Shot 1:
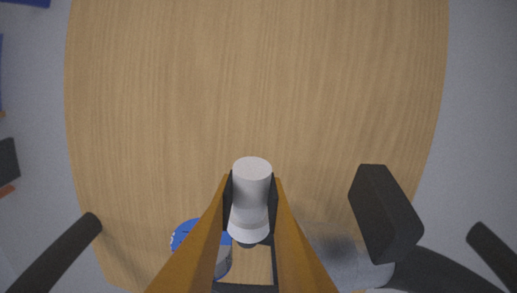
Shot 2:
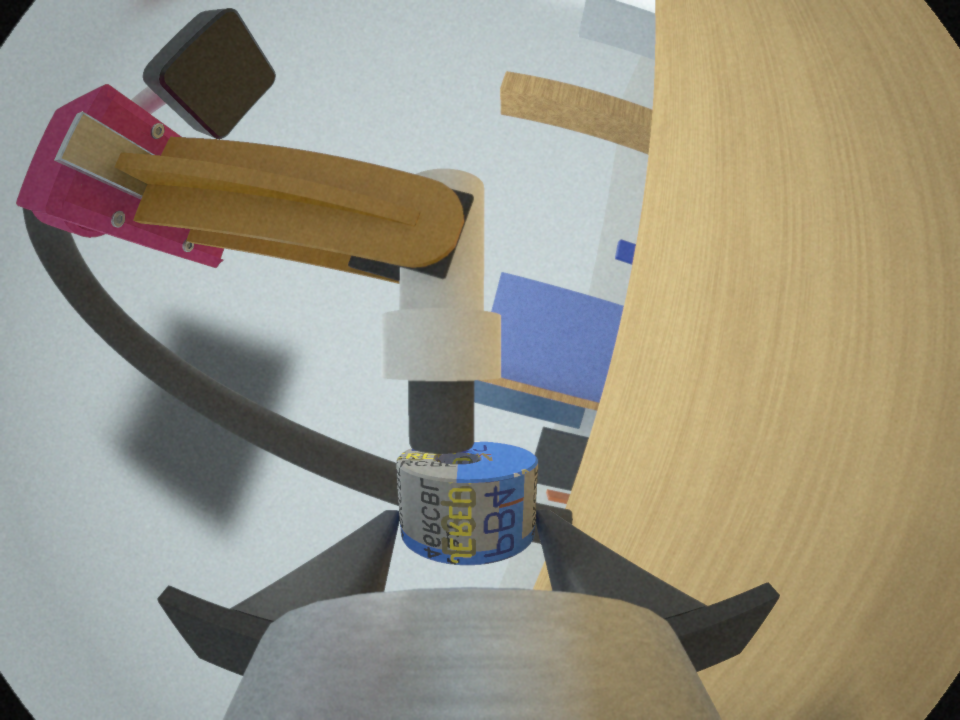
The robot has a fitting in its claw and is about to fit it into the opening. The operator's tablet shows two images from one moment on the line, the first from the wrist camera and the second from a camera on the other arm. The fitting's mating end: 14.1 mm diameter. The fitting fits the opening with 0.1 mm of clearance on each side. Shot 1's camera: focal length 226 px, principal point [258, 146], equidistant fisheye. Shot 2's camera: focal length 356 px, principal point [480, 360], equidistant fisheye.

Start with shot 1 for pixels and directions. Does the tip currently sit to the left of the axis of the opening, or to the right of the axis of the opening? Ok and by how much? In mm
right, 30.1 mm

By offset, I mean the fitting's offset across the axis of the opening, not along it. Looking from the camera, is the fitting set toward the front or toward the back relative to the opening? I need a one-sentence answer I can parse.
It is set toward the front.
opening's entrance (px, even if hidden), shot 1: [201, 243]
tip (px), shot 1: [247, 240]
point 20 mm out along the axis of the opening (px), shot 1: [197, 225]
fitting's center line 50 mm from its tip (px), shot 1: [251, 180]
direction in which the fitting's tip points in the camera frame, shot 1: [-0.07, 0.85, 0.52]
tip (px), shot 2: [441, 445]
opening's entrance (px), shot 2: [458, 457]
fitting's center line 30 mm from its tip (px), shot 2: [441, 305]
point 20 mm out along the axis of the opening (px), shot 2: [458, 392]
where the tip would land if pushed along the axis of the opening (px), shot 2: [442, 494]
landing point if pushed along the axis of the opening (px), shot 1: [246, 249]
